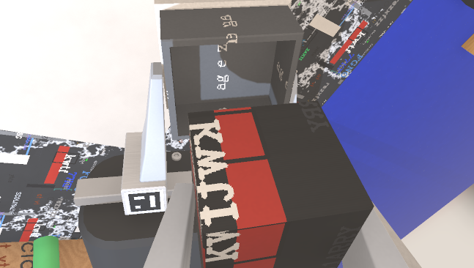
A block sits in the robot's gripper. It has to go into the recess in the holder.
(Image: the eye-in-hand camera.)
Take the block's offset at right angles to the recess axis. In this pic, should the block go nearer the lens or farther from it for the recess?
Farther
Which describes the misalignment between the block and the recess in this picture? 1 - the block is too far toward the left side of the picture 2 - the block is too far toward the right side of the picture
2
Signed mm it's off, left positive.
-0.7 mm
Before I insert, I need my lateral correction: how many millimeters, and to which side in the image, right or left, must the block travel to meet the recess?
0.7 mm, left
